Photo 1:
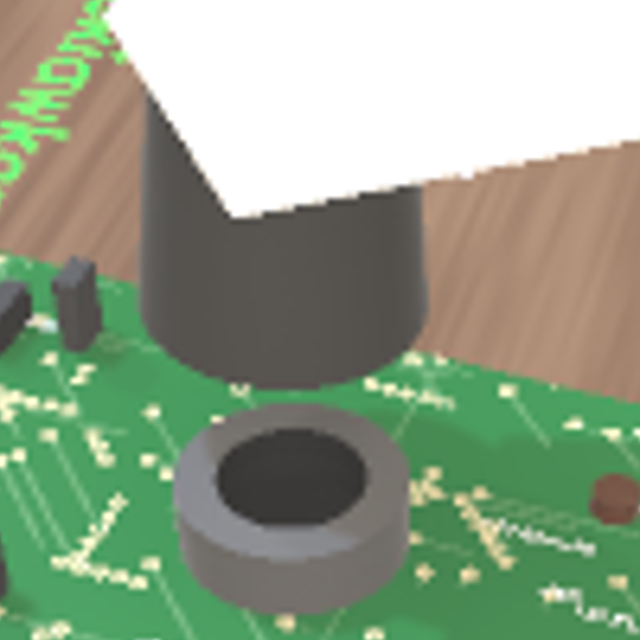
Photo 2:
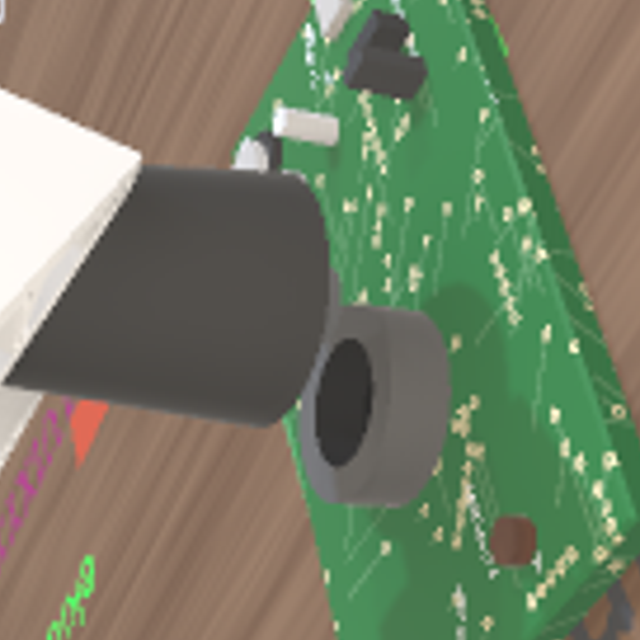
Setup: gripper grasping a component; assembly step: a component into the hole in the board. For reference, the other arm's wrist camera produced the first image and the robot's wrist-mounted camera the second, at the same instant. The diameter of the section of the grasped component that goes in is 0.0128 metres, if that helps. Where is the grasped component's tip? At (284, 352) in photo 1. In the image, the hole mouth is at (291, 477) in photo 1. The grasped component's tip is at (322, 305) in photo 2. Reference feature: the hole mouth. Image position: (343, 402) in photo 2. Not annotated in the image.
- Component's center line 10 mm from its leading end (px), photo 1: (283, 254)
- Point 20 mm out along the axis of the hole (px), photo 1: (279, 280)
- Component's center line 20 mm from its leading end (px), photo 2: (121, 283)
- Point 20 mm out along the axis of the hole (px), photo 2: (147, 383)
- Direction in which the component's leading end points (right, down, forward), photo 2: [0.76, 0.11, 0.64]
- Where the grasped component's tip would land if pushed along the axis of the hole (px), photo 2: (373, 312)
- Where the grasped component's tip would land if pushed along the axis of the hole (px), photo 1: (287, 402)
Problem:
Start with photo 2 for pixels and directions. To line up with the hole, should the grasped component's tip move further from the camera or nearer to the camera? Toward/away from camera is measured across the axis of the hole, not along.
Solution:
Further
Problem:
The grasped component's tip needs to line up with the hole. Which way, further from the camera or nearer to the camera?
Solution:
Further
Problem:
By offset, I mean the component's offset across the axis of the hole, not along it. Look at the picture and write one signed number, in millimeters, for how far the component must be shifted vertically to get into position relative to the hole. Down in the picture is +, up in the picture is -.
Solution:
+9.3 mm
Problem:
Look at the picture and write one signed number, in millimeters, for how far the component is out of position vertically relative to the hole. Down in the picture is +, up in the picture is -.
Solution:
-9.3 mm
